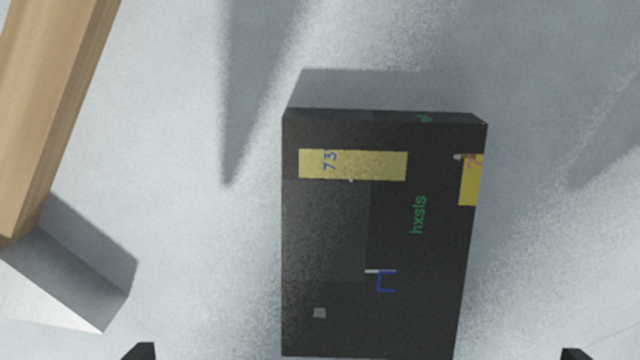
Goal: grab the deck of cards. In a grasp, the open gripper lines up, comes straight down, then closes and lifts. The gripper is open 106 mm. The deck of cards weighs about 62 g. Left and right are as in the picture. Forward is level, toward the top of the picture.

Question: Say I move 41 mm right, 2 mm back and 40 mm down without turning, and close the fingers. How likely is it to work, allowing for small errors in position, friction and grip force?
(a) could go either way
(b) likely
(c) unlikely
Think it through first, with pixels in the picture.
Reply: Open fingertips: (315, 278) and (625, 282)
Their height above the table: 5 mm
Way in: a finger hits the deck of cards at (314, 303).
Answer: c
